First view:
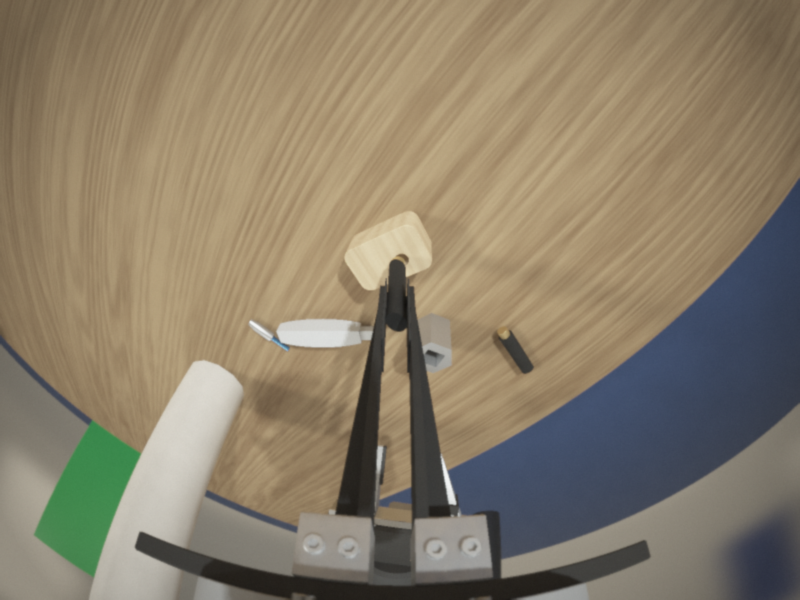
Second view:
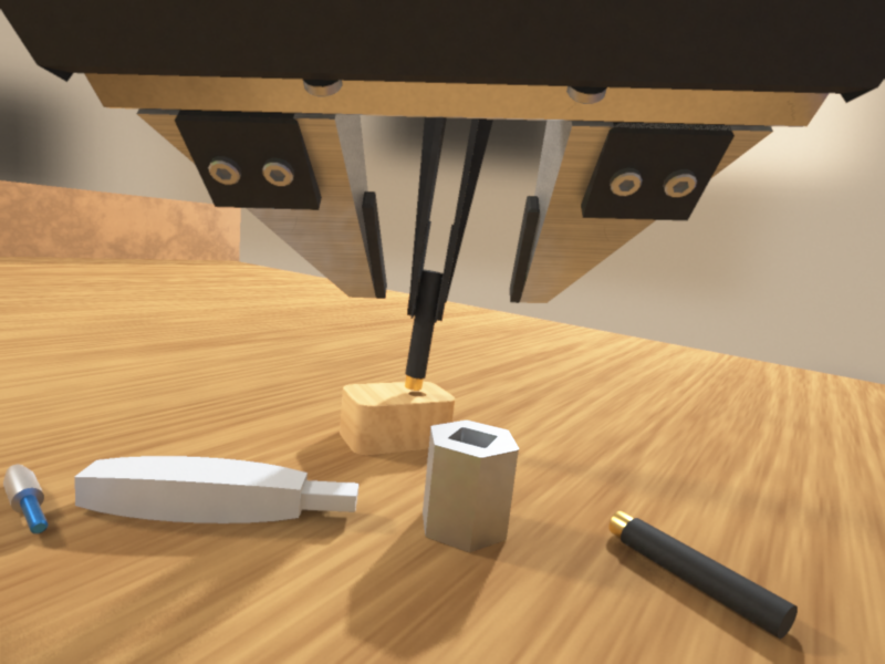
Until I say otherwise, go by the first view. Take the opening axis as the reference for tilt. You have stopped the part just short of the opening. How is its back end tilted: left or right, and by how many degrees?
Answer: Right, 4°
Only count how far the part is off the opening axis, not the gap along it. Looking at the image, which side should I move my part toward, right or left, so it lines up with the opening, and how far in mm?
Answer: Right, 2.1 mm
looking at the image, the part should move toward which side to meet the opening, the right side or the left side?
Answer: the right side
